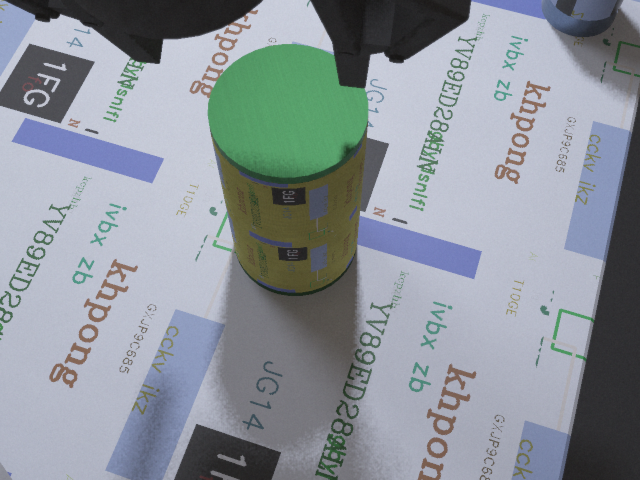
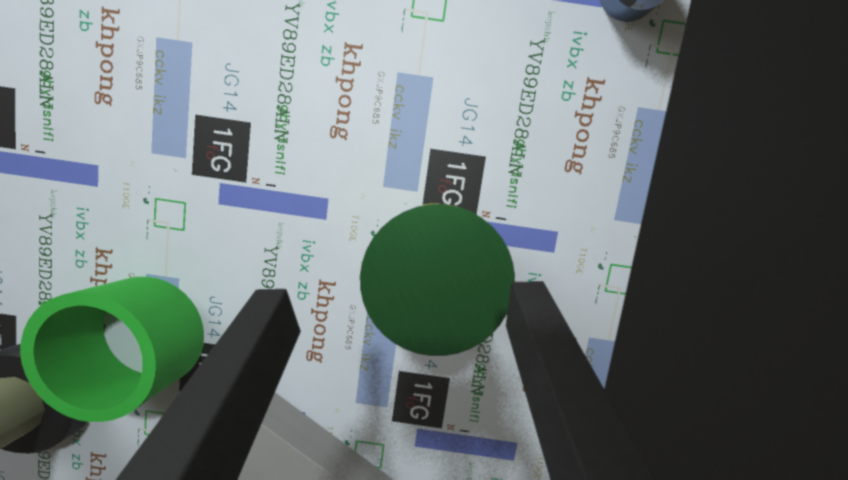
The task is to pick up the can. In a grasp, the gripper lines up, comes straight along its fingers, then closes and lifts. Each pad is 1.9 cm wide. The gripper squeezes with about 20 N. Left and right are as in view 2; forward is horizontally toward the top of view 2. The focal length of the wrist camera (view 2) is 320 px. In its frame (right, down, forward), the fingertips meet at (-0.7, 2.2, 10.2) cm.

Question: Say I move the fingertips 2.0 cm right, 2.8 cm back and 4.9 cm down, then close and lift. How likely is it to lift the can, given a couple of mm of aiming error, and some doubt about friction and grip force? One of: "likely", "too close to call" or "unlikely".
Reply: unlikely

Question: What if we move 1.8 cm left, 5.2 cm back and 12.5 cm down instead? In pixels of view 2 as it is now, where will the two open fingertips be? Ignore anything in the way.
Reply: (344, 322) and (437, 319)

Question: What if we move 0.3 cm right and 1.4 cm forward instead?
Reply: (301, 269) and (518, 262)

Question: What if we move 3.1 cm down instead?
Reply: (325, 286) and (489, 281)

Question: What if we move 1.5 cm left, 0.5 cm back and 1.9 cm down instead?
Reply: (277, 307) and (456, 302)

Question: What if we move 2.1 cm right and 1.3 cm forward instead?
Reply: (359, 272) and (577, 265)

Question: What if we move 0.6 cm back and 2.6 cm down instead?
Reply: (322, 305) and (491, 300)

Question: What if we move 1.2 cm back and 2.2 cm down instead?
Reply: (319, 322) and (493, 317)
